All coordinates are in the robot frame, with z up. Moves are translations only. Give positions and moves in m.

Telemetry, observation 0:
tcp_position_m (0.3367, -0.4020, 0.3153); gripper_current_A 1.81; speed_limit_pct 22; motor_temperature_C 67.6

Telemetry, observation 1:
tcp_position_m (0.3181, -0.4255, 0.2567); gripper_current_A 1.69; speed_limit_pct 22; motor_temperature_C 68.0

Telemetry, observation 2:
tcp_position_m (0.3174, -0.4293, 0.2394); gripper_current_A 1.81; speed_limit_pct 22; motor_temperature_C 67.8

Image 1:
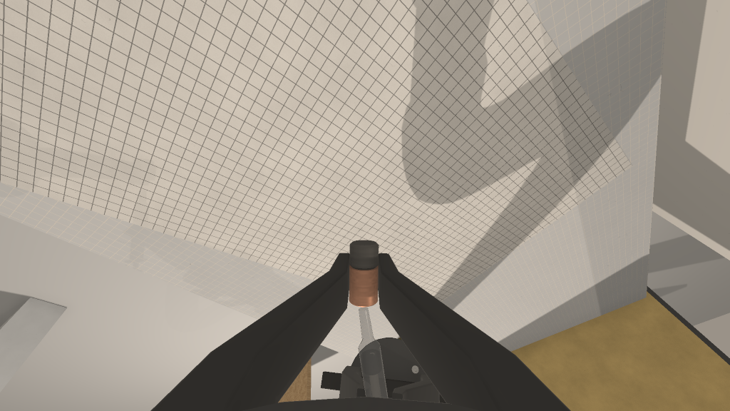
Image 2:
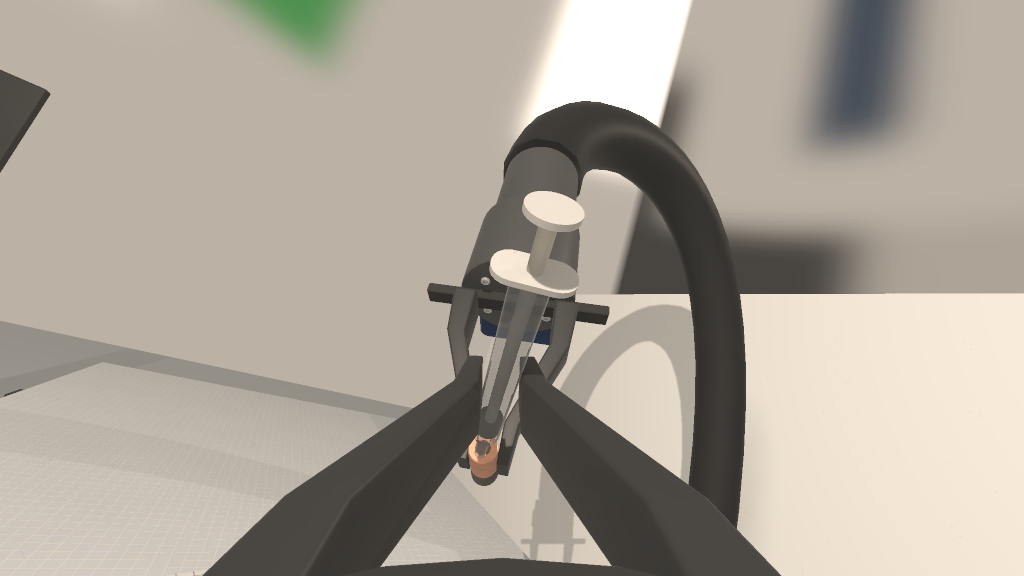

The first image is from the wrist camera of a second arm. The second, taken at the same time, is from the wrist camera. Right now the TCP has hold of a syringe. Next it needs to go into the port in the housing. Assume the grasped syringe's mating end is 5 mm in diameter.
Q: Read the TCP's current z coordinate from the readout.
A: 0.2394 m
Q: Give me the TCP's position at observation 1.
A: (0.3181, -0.4255, 0.2567)
